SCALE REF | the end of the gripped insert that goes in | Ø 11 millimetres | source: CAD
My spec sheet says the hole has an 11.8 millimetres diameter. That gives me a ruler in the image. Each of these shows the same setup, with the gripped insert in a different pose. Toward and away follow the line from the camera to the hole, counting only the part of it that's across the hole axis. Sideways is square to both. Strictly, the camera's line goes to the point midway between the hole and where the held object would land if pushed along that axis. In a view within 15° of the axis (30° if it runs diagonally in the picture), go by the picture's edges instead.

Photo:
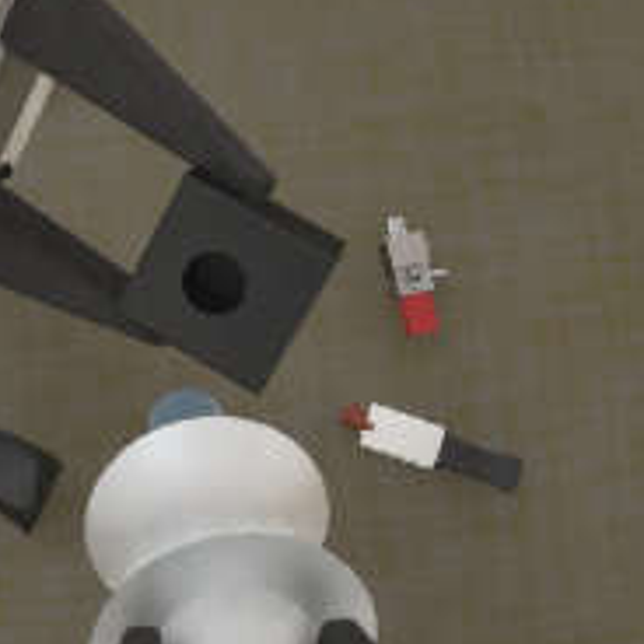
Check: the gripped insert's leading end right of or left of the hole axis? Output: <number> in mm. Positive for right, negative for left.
4.8
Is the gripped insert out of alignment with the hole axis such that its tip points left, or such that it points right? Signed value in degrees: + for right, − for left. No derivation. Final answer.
-19
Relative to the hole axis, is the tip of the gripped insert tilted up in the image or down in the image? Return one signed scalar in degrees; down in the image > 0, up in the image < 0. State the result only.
-6
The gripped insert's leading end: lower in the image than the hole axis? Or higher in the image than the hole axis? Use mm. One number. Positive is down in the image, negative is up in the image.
10.0
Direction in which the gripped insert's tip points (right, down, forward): [-0.01, -0.35, 0.94]
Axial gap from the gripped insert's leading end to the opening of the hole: 42.7 mm

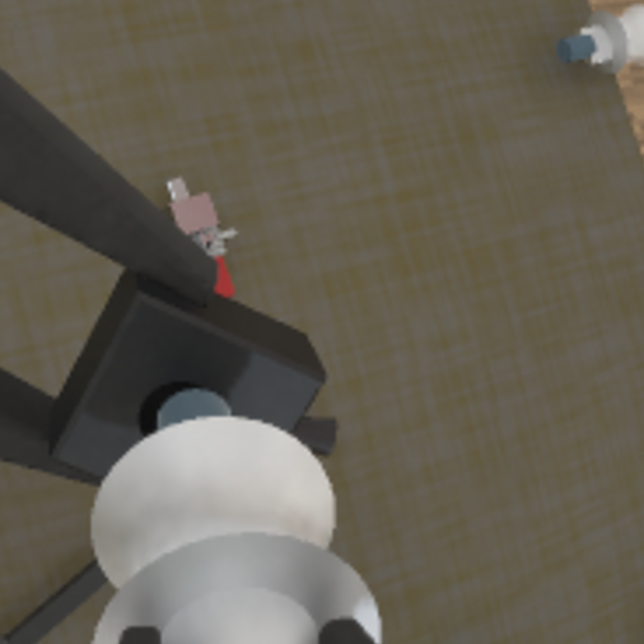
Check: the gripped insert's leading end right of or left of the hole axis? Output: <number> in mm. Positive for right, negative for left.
2.0
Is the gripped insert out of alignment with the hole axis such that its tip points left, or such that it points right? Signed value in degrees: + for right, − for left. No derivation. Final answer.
1
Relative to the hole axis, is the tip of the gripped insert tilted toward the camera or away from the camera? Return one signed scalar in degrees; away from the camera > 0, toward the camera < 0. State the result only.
0
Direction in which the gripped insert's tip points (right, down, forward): [0.01, -0.35, 0.94]
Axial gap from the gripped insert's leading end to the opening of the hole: 1.4 mm

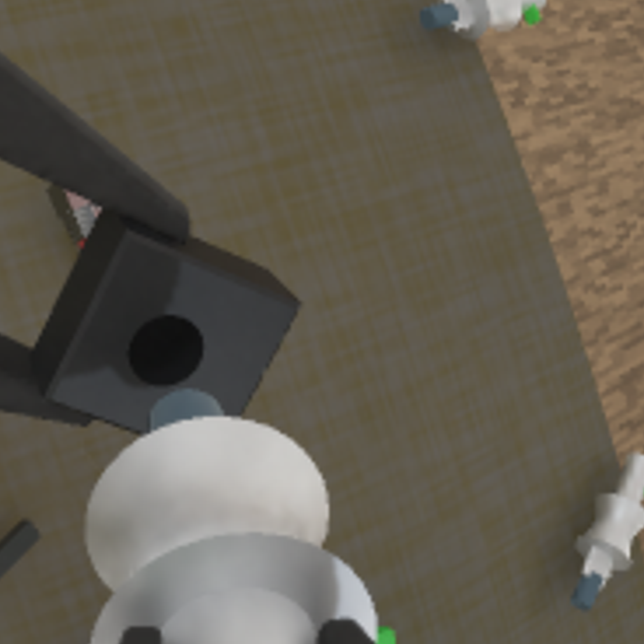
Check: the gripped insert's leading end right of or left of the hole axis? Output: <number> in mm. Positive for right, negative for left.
-2.7
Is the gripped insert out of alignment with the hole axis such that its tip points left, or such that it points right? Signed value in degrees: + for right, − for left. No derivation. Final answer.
8
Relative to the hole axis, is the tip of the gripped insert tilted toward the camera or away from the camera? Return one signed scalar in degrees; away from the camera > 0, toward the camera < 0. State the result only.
4
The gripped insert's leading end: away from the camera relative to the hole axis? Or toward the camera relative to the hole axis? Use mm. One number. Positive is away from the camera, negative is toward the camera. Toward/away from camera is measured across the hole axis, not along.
5.3
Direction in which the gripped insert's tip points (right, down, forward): [-0.01, -0.35, 0.94]
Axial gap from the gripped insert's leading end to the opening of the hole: 12.0 mm

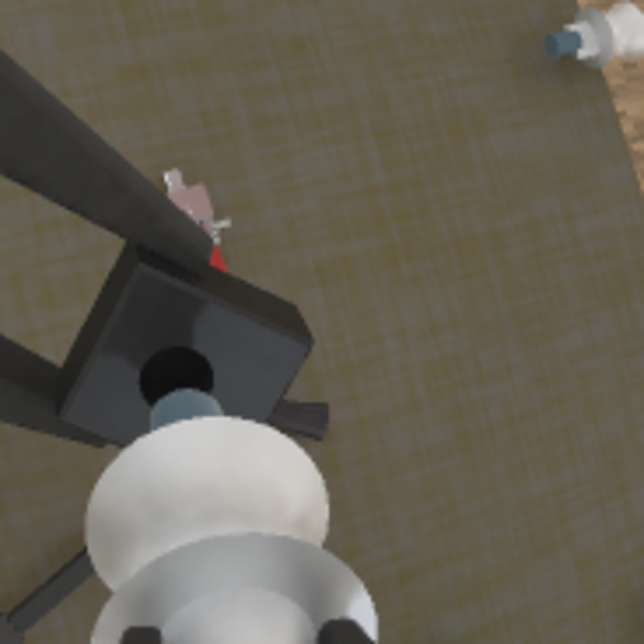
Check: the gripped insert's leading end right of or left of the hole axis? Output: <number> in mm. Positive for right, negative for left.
0.0
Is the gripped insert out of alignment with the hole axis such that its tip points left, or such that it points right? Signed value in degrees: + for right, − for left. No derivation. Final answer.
0
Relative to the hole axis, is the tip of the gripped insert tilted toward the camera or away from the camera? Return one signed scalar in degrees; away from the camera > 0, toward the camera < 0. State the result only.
0
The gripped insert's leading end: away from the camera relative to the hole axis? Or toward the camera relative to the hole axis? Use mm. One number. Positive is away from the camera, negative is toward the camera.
0.0
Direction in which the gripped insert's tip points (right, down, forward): [-0.01, -0.35, 0.94]
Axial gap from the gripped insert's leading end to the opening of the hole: 14.1 mm

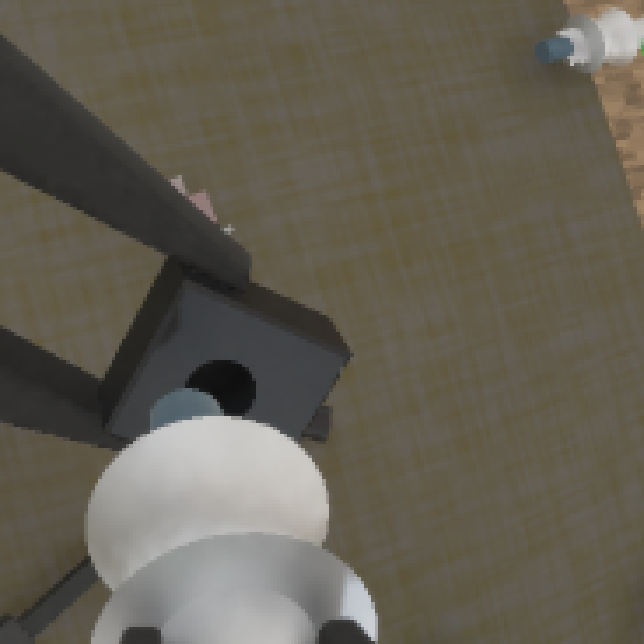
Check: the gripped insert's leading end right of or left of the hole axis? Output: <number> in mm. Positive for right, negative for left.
-6.3
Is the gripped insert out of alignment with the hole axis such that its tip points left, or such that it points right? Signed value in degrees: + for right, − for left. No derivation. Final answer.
1
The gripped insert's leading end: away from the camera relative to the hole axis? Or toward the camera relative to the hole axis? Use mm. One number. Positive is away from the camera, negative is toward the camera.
-6.5
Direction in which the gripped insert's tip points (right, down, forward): [-0.01, -0.35, 0.94]
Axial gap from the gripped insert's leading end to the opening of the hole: 18.3 mm

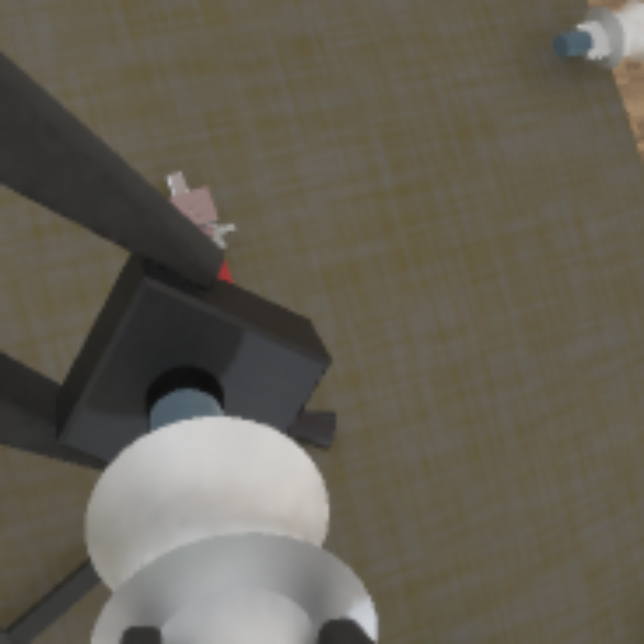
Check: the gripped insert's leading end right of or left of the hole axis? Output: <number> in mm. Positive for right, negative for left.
-0.5
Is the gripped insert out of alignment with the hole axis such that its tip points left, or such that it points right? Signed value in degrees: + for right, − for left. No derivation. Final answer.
0
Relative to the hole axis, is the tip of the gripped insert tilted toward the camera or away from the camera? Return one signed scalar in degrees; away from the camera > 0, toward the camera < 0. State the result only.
0
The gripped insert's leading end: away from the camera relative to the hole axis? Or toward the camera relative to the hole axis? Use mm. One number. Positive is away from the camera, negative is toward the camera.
1.5
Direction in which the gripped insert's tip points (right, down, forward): [-0.01, -0.35, 0.94]
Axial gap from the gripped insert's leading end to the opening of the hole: 3.3 mm

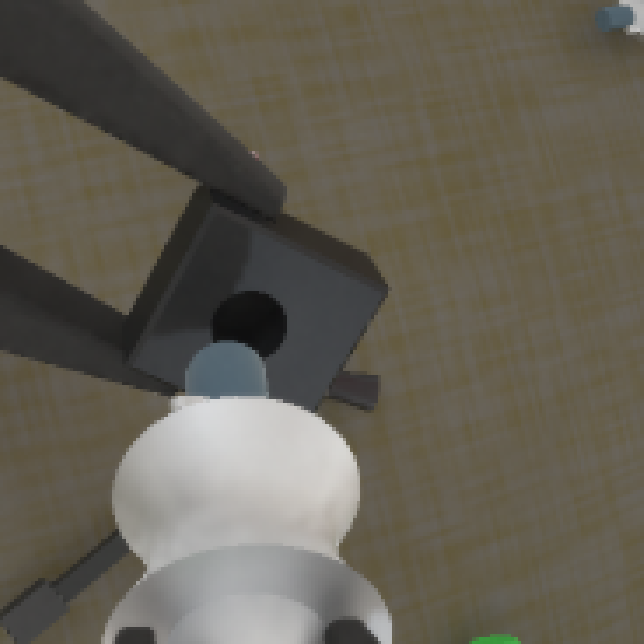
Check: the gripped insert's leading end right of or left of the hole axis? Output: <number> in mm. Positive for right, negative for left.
-5.0
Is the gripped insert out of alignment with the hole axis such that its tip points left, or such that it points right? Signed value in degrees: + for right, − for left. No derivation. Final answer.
4
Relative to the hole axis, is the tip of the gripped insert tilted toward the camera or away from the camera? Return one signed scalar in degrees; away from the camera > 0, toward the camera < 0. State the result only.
-6
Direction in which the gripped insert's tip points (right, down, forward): [0.07, -0.48, 0.88]
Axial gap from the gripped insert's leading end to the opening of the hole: 13.8 mm
